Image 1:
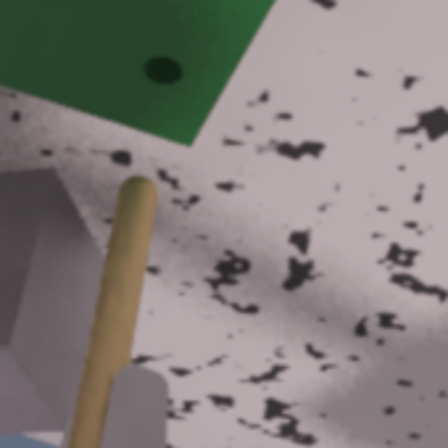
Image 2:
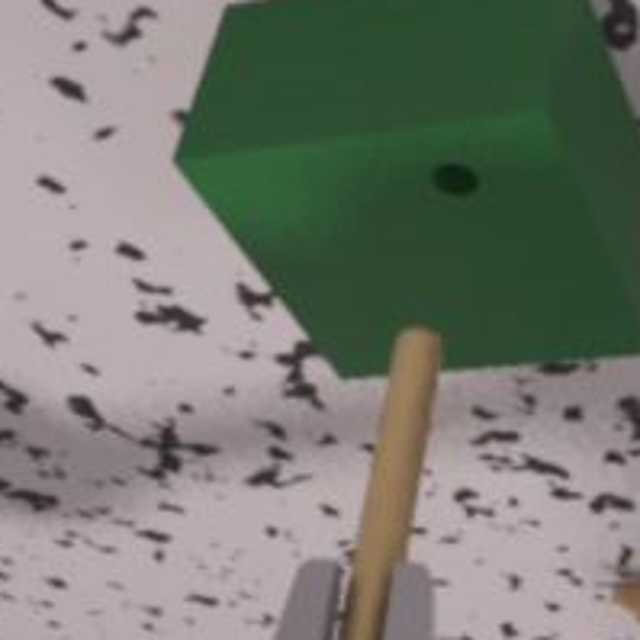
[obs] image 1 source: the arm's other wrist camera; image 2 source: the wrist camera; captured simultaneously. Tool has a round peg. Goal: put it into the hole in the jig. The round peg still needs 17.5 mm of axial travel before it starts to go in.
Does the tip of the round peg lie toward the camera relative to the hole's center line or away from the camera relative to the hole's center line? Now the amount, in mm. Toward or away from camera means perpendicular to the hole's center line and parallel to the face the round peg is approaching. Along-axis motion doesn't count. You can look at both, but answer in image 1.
toward, 0.5 mm
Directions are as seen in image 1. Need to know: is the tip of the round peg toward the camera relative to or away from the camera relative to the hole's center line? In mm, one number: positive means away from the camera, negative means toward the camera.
-0.5
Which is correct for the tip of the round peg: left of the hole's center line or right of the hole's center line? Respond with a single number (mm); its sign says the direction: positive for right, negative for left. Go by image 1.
-0.2
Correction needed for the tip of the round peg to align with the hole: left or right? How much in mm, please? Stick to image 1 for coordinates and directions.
right, 0.2 mm
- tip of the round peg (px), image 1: [141, 179]
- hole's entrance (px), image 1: [163, 70]
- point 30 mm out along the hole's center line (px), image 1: [125, 276]
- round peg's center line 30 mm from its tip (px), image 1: [95, 427]
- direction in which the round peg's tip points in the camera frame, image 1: [0.05, -0.77, 0.64]
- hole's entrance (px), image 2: [455, 179]
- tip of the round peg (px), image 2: [422, 329]
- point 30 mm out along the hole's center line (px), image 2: [402, 447]
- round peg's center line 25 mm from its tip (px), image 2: [375, 583]
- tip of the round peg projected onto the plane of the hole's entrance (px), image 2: [451, 182]
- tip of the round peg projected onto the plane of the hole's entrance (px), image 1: [162, 67]
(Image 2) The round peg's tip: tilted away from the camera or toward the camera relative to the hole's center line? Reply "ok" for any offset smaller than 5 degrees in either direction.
ok
